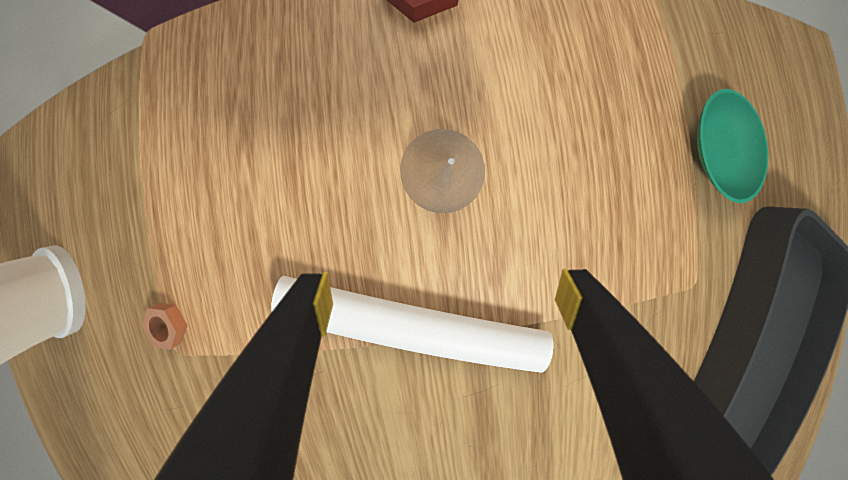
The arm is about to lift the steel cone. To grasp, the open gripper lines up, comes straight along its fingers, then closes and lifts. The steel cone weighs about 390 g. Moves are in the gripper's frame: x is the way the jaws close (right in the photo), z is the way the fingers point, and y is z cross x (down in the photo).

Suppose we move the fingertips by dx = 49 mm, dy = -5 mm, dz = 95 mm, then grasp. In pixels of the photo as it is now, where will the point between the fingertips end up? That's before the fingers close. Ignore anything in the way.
(519, 175)

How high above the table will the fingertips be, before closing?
32 mm

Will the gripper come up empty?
Yes.

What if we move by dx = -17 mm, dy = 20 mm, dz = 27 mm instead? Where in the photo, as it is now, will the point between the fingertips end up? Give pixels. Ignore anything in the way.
(401, 285)

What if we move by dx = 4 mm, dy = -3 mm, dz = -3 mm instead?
(461, 286)

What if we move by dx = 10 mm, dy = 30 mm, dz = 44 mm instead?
(459, 279)

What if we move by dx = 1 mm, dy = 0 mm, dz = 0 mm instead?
(451, 287)

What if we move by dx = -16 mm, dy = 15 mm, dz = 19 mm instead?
(403, 288)

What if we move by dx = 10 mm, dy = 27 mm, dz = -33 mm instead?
(479, 413)

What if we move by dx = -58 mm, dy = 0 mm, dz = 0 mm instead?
(284, 287)

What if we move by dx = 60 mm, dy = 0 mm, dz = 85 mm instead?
(540, 189)
